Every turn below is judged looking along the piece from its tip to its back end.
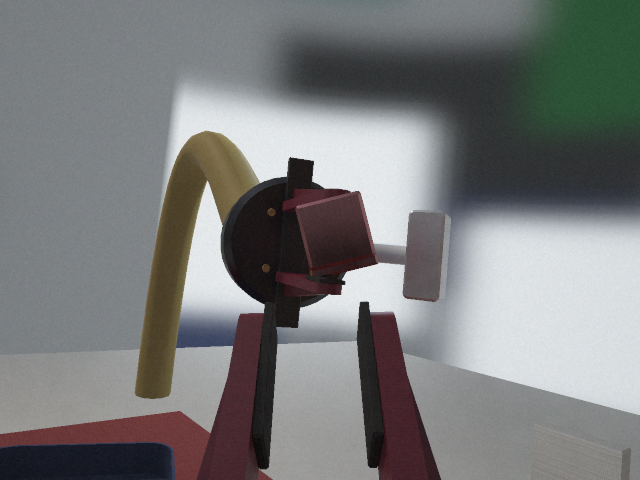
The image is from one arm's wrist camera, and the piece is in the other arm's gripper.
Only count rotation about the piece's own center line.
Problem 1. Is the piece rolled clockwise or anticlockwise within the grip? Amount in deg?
Anticlockwise, 19.2°
